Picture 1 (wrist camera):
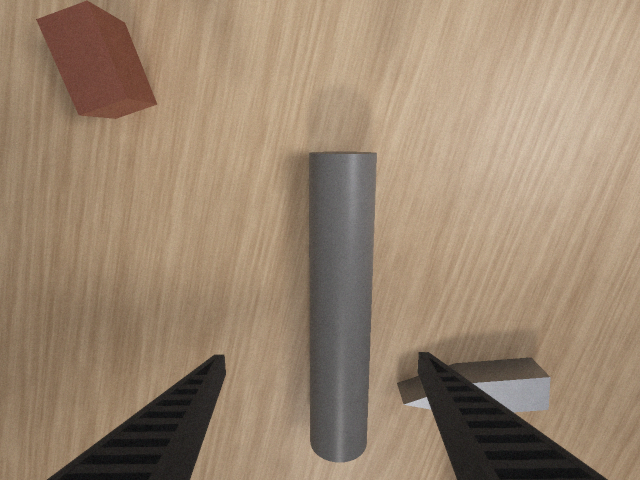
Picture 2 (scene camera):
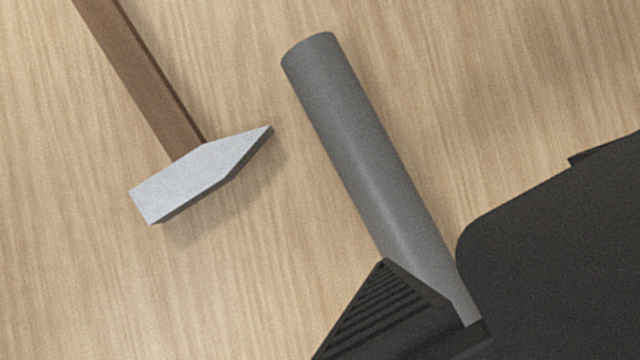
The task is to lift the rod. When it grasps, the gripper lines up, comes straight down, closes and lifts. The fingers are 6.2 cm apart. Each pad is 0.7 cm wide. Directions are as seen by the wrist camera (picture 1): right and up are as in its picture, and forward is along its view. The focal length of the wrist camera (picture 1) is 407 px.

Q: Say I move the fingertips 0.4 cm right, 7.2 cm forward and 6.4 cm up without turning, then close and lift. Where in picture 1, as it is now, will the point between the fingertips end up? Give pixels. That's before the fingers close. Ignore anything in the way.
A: (328, 192)

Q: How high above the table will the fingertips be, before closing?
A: 1.4 cm

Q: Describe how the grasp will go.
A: It's held firmly, and lifts cleanly.

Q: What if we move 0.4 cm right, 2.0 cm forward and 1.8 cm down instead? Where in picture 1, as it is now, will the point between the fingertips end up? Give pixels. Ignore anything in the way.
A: (331, 396)

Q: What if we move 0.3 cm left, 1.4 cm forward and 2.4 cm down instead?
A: (311, 418)

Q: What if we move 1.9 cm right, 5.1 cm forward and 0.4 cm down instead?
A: (364, 338)

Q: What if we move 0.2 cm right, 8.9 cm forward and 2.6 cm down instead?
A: (324, 362)

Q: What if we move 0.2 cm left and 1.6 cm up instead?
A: (314, 313)

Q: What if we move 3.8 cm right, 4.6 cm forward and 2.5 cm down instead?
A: (408, 389)

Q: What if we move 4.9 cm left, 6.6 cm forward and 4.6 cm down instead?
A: (220, 416)

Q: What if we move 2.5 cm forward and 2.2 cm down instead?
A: (321, 402)
